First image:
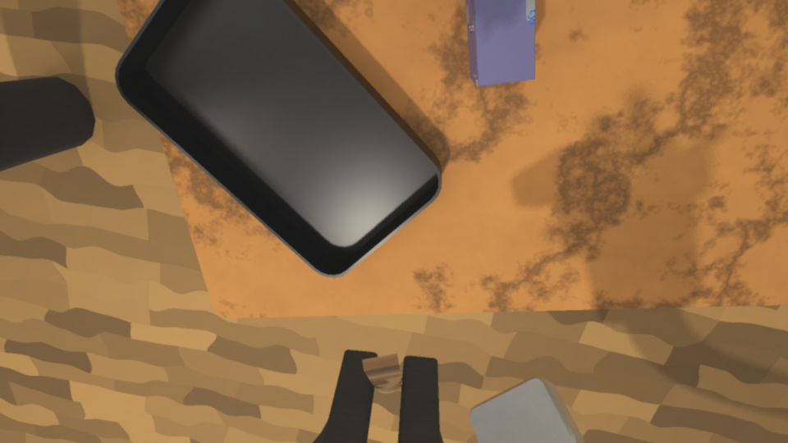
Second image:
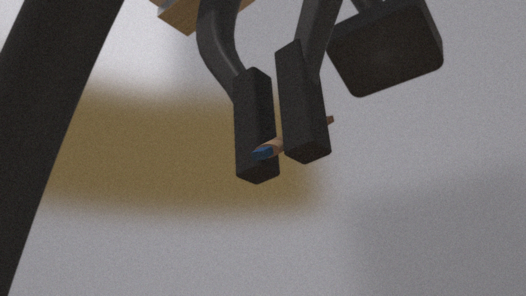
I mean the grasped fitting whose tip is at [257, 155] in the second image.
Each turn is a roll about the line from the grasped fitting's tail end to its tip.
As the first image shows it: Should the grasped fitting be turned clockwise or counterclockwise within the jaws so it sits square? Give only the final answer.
Clockwise

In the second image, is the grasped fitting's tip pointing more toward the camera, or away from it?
Toward
